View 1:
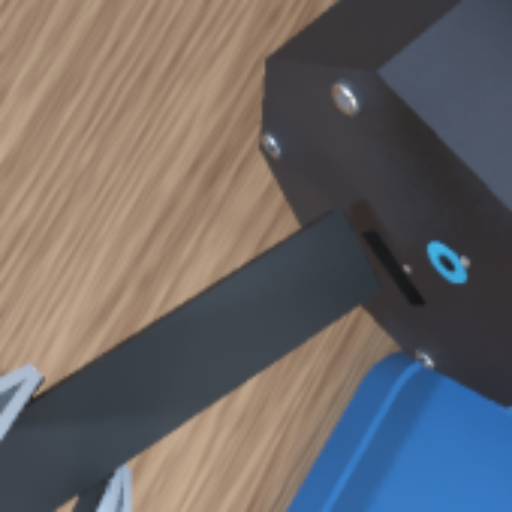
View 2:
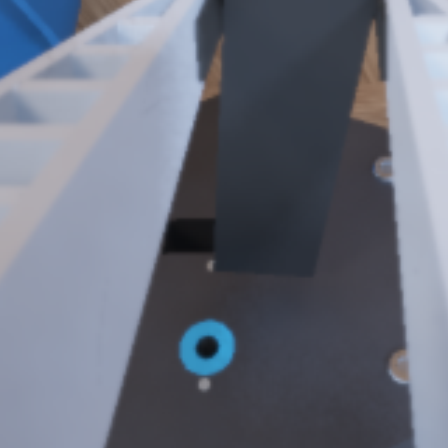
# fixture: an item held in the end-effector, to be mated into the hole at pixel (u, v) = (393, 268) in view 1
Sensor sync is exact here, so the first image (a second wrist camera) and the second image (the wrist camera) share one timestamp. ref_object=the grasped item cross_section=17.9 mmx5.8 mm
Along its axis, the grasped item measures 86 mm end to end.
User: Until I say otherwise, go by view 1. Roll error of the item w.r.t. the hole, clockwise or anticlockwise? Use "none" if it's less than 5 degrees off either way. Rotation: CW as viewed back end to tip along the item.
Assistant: none

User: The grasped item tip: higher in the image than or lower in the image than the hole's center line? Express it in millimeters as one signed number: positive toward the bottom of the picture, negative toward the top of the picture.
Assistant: -8.0

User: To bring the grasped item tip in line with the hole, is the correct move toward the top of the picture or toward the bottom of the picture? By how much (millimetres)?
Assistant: down, 8.0 mm

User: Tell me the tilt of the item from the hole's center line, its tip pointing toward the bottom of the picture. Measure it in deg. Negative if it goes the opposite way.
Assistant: +7

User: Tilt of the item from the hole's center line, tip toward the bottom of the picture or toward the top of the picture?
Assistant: down

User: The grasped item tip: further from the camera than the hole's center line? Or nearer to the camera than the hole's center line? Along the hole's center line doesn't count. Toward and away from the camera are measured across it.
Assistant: nearer

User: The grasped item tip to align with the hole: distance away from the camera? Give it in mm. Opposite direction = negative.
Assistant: +12.0

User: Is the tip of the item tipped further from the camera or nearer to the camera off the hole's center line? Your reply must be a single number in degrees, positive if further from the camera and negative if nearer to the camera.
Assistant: +2

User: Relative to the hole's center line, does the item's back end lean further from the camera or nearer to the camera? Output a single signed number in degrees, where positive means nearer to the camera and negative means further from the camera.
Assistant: +2
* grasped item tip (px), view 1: [356, 249]
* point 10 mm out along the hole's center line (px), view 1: [360, 298]
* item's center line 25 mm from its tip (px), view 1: [253, 317]
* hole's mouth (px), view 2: [214, 235]
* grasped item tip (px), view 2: [264, 259]
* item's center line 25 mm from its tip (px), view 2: [273, 187]
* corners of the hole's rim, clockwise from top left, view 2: [165, 219], [264, 216], [264, 251], [162, 254]
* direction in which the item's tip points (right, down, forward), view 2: [-0.10, 0.66, 0.75]
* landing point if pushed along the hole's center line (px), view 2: [267, 280]
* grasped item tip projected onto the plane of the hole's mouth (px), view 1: [386, 223]
